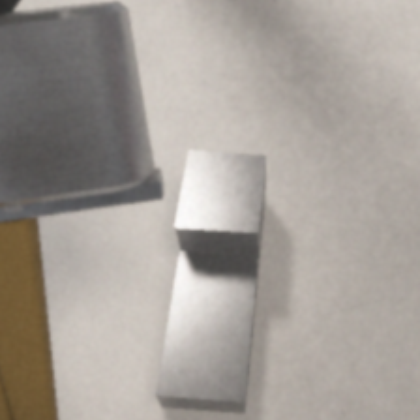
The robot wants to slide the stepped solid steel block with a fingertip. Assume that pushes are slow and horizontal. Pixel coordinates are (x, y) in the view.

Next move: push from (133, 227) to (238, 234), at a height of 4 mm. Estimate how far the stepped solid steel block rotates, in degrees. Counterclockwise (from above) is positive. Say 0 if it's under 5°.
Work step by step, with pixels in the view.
In the view, it goes mostly right.
The center of mass is at (219, 259). Projected to the push's height, it's at (220, 270).
The push's line passes above the center of mass.
Pushing right, above the center of mass, turns it clockwise.
Answer: -24
